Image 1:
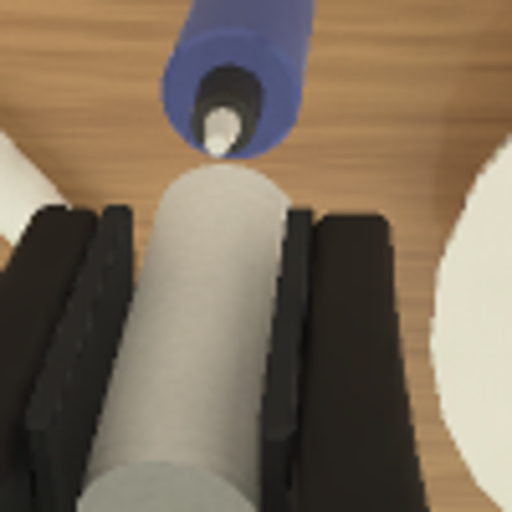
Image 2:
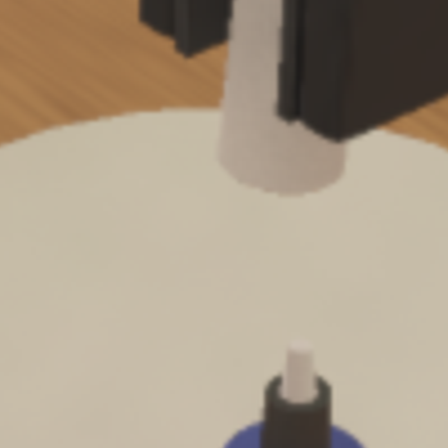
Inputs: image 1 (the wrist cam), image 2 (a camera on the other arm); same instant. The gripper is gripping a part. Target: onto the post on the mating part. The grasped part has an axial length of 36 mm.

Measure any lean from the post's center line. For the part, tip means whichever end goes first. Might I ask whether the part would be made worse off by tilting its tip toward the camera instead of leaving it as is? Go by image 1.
Yes
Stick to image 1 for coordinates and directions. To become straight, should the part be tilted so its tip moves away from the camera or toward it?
It should be tilted so its tip moves away from the camera.
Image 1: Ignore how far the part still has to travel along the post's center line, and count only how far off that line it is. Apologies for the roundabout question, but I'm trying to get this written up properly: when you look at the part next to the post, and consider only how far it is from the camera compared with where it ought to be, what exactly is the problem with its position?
It's too close to the camera
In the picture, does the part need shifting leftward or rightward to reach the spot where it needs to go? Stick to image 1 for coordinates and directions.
It needs shifting leftward.
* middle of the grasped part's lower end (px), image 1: (226, 224)
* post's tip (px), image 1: (217, 145)
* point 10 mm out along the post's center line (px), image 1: (204, 191)
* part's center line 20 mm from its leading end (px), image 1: (198, 375)
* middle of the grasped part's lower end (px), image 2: (280, 162)
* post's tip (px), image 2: (300, 345)
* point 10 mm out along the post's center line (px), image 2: (305, 252)
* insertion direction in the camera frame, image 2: [0.00, 0.81, 0.59]
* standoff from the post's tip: 18.2 mm
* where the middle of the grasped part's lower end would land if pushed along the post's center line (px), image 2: (273, 335)
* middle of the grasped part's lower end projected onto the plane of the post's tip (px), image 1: (246, 137)
